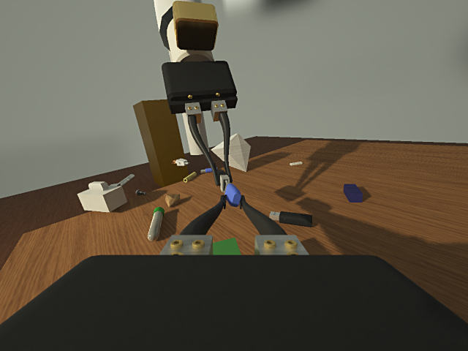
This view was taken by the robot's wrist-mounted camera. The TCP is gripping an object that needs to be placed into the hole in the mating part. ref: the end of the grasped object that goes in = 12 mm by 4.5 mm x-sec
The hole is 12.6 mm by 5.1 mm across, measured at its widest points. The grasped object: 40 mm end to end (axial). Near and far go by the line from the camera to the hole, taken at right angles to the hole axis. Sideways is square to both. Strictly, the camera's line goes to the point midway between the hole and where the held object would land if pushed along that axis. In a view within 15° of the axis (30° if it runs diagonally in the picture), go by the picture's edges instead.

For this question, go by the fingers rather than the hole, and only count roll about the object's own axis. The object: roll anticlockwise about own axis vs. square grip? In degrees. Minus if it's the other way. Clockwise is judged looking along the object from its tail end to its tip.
-14

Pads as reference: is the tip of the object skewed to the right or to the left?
Left

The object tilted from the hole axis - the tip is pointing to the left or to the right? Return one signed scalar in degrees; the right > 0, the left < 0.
-2

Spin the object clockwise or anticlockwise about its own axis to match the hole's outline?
Anticlockwise

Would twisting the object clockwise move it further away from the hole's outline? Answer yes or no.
Yes
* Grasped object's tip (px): [227, 187]
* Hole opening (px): [225, 185]
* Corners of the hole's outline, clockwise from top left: [223, 179], [228, 179], [228, 190], [223, 190]
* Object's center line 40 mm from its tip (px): [236, 200]
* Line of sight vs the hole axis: 20 degrees
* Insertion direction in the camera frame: [-0.22, -0.25, 0.94]
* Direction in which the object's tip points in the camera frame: [-0.22, -0.19, 0.96]

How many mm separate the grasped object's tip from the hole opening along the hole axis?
Unclear at this size: about 5 to 25 mm. A closer look would help.
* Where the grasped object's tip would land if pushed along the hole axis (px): [225, 185]
